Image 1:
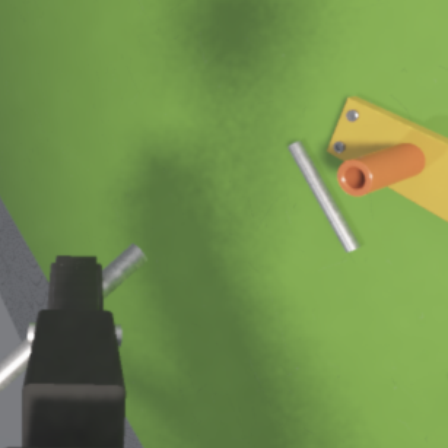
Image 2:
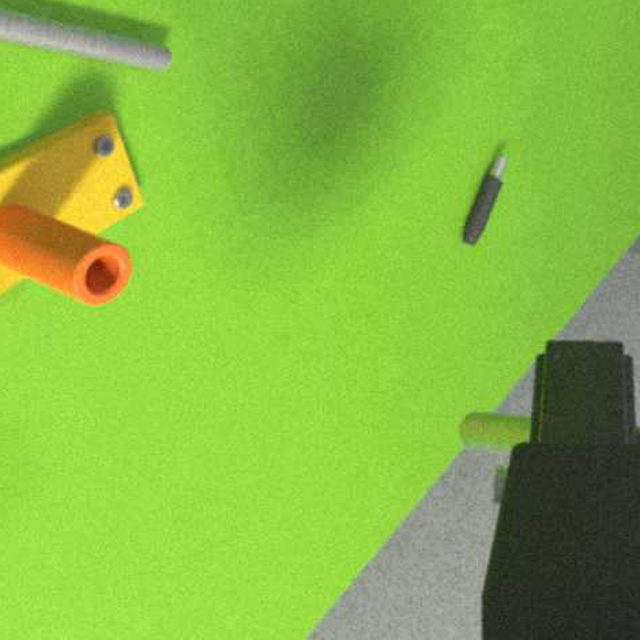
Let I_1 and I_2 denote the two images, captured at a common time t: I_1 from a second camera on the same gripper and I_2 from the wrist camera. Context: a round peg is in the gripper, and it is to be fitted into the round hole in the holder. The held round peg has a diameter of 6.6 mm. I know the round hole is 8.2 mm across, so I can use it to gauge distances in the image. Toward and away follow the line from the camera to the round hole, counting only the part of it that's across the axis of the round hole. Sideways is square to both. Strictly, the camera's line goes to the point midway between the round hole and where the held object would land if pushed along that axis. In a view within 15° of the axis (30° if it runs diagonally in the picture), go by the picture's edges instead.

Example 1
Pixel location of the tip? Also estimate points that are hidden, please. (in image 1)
(140, 251)
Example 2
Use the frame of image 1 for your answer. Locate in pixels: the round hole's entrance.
(353, 178)
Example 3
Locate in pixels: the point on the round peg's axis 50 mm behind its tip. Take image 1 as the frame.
(9, 368)
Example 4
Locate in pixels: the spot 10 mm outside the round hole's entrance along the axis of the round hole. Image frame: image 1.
(334, 185)
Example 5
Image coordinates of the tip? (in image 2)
(474, 431)
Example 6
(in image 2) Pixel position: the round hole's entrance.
(104, 274)
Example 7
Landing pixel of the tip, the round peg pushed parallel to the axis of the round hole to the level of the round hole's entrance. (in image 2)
(106, 271)
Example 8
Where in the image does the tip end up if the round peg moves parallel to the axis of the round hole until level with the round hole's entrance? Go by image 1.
(351, 178)
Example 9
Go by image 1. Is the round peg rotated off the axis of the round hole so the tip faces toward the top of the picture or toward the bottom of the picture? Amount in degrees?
Up, 22 degrees
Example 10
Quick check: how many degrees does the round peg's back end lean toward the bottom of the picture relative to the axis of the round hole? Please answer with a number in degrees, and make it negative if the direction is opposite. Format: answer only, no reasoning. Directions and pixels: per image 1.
22
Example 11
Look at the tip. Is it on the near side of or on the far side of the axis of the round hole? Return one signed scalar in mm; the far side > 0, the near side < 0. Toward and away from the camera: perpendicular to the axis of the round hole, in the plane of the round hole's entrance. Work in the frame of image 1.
0.6
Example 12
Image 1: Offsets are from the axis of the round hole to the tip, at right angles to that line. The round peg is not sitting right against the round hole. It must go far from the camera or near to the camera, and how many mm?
Near to the camera, by 0.6 mm.
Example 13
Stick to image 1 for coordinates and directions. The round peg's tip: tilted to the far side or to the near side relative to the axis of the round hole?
Near side
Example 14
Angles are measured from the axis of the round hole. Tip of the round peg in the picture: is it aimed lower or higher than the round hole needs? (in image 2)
lower
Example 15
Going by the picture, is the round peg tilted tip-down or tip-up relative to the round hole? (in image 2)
tip-down
